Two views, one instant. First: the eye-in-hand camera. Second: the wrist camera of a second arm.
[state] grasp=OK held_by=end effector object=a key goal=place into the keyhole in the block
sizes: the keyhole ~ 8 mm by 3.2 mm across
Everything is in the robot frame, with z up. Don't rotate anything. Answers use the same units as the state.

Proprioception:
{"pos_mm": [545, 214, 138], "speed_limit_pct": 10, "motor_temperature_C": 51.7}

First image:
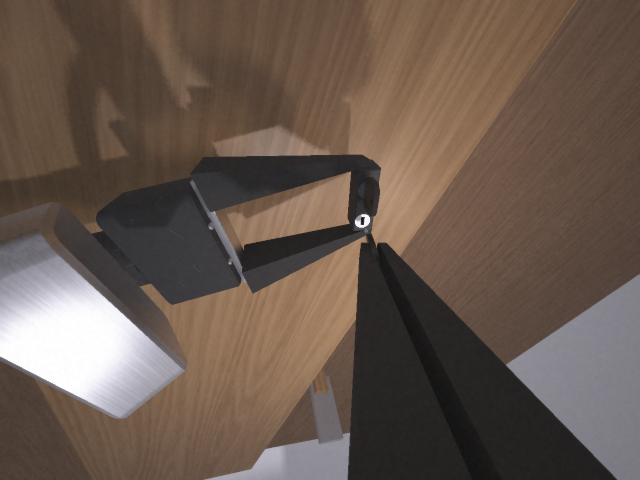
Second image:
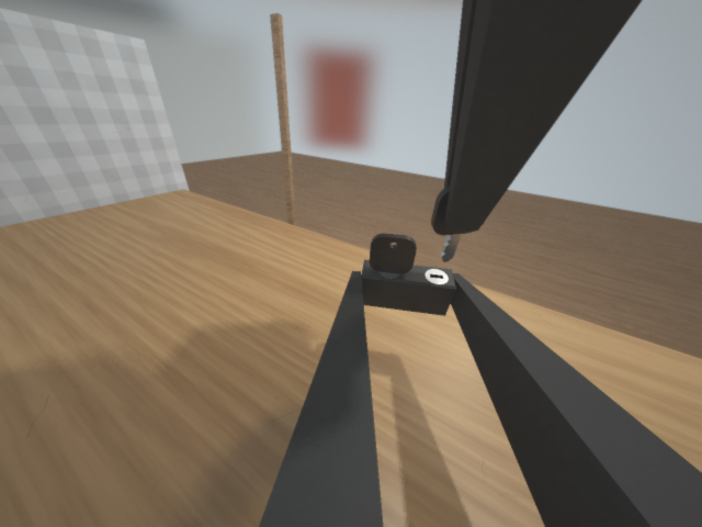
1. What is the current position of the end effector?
[545, 214, 138]
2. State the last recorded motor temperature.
51.7 C
